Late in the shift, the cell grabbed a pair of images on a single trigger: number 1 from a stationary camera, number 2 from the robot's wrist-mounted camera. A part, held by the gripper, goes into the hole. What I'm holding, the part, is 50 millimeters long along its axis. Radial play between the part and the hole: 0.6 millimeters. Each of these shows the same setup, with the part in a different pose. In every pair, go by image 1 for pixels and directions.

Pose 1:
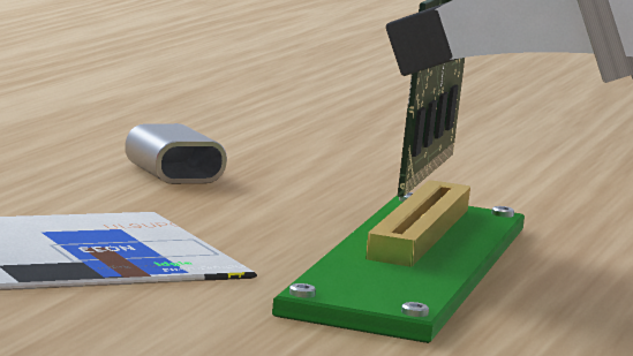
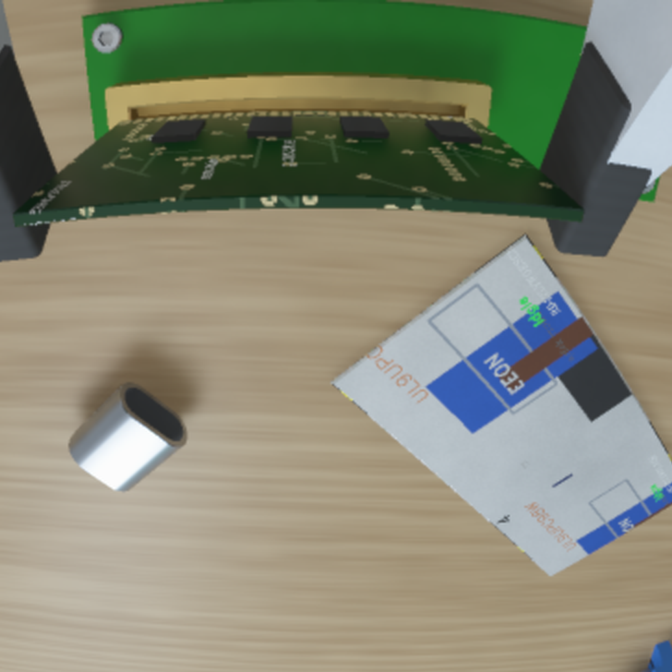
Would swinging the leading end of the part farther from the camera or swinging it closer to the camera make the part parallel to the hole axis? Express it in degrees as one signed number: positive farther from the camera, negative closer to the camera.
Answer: 0

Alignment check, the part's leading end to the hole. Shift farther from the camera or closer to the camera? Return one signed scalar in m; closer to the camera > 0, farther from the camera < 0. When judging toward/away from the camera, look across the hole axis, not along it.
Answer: 0.0000

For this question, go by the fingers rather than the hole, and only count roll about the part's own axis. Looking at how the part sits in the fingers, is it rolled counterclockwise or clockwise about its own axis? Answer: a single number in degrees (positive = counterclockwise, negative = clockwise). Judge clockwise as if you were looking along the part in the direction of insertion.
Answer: 0
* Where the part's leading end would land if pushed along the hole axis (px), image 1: [422, 208]

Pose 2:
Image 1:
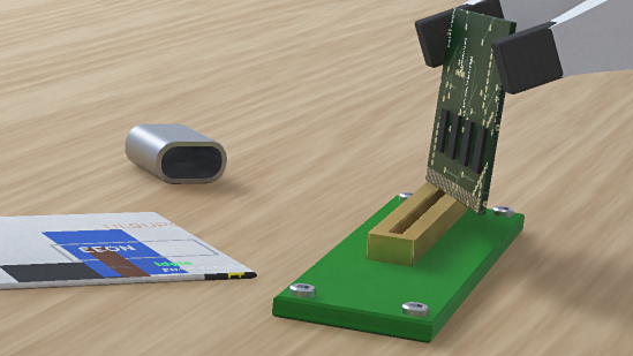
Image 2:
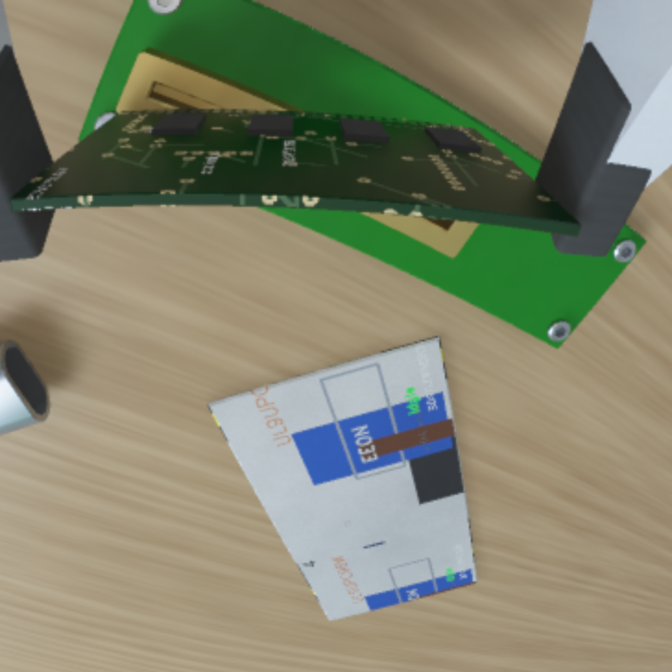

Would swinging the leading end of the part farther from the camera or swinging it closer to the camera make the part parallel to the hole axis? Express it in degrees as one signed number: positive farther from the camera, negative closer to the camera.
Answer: 5

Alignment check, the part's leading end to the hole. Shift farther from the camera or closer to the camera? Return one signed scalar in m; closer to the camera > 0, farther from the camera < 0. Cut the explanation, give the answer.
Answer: 0.0057

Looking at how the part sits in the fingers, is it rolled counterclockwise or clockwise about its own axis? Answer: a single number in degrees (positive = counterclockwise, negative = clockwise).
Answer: -3
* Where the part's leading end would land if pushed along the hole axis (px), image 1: [452, 206]

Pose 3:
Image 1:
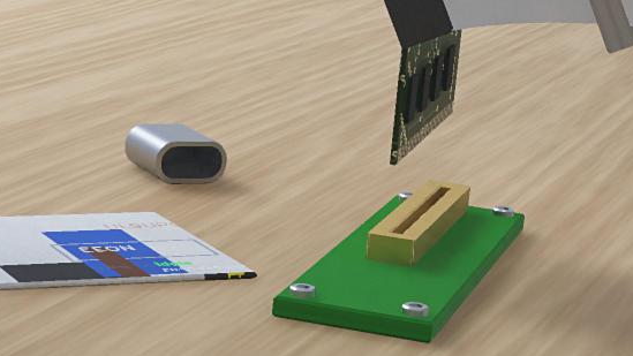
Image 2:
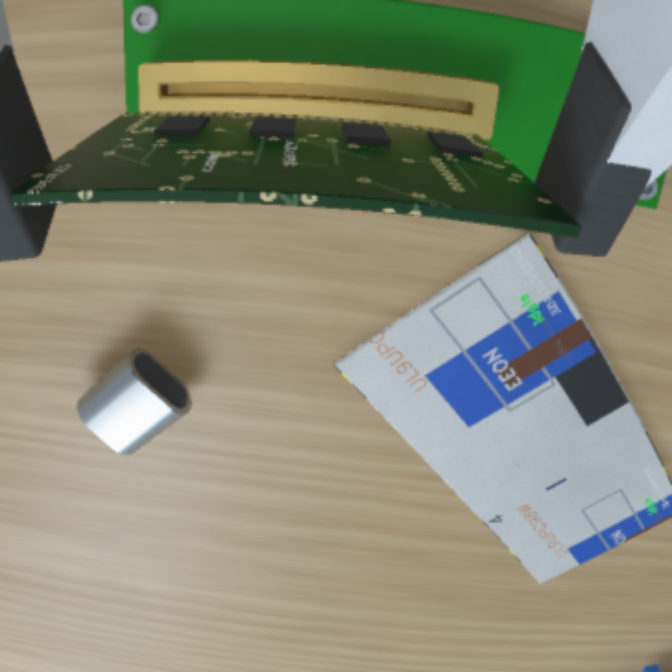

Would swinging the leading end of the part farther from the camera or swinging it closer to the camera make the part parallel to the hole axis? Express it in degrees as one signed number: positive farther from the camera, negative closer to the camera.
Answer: -4

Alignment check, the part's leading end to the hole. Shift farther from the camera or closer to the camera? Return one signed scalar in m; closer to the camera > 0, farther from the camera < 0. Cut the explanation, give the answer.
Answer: 0.0019

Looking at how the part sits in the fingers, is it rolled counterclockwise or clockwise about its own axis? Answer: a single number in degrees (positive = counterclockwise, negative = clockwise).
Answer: -4
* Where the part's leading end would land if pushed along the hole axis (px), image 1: [414, 205]

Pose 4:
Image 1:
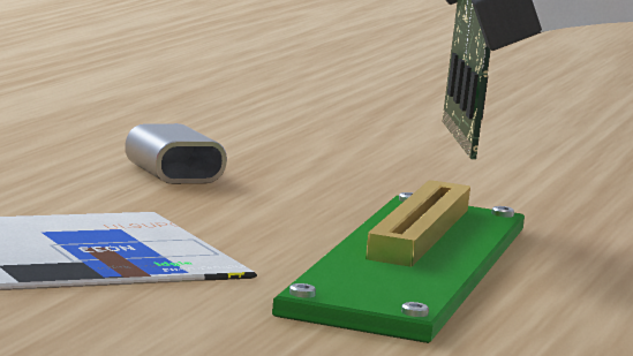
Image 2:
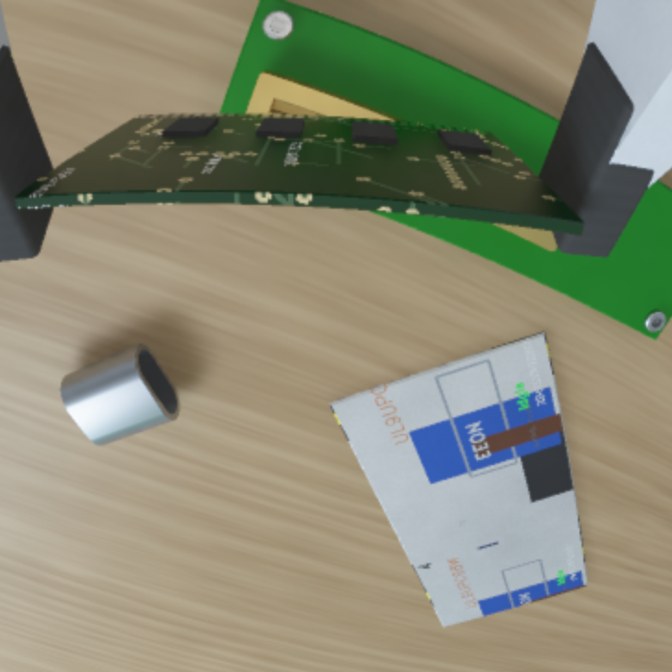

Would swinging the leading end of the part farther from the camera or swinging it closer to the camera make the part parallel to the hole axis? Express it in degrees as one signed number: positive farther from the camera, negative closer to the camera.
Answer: 2

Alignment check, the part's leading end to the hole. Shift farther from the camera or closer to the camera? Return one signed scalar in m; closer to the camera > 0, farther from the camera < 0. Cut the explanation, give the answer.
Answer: 0.0240

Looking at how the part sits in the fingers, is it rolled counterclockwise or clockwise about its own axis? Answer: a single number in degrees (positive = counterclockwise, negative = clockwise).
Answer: -2
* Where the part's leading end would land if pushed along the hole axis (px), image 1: [451, 192]

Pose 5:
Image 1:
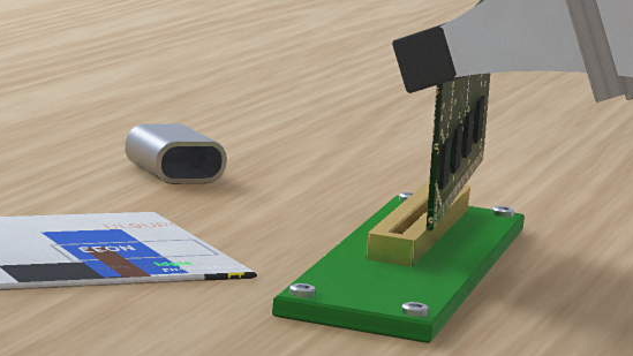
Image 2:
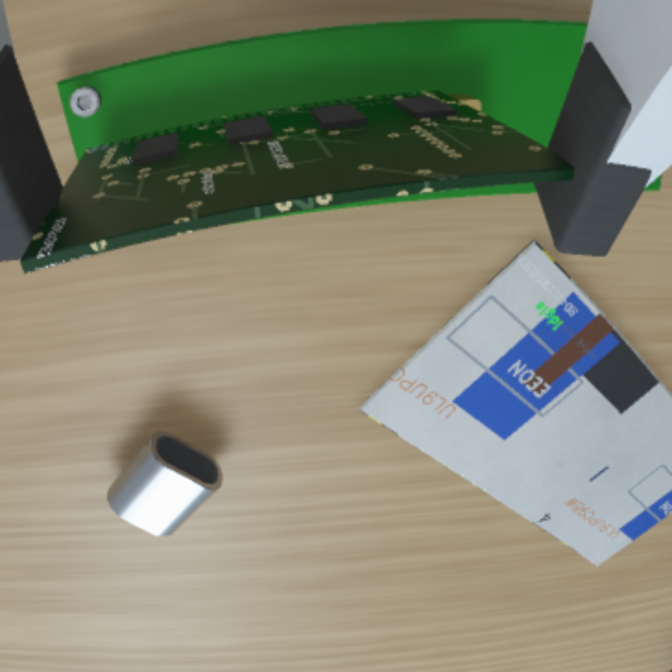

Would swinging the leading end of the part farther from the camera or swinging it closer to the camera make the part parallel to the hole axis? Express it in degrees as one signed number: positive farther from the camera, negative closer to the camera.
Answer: -7

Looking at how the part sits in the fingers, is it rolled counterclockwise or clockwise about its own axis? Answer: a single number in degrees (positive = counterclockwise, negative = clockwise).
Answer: 7
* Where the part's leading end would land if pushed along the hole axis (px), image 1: [453, 210]
